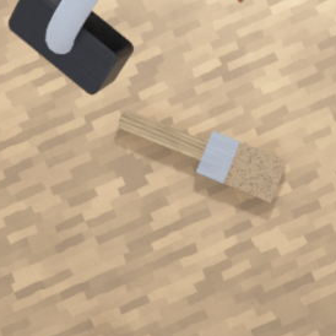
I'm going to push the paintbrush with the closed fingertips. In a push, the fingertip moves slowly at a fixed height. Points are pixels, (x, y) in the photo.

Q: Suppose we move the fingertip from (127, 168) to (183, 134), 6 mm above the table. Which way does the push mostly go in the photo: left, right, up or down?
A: right

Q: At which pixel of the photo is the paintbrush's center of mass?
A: (210, 154)

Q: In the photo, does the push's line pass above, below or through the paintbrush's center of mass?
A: Above it

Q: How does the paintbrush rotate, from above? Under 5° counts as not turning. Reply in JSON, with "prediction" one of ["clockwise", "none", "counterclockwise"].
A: {"prediction": "clockwise"}
